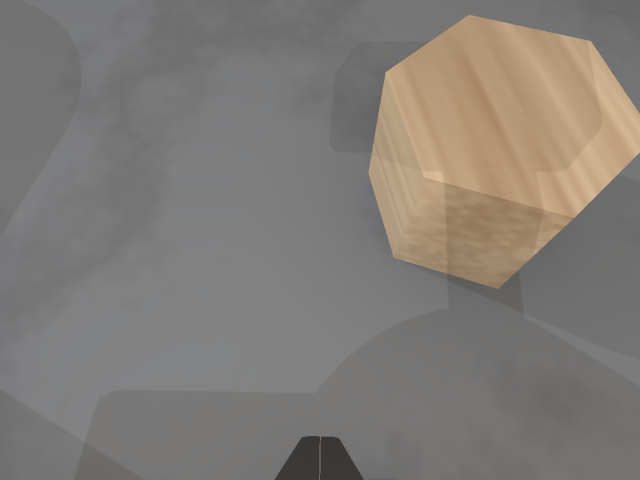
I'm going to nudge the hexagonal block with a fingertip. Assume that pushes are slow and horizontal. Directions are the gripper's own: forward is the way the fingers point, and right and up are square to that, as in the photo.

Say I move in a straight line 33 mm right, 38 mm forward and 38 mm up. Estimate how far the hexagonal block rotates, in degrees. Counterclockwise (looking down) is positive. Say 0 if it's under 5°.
0

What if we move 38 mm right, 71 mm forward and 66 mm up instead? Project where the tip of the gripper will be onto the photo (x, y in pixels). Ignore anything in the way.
[445, 104]

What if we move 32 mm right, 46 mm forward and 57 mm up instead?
[445, 145]
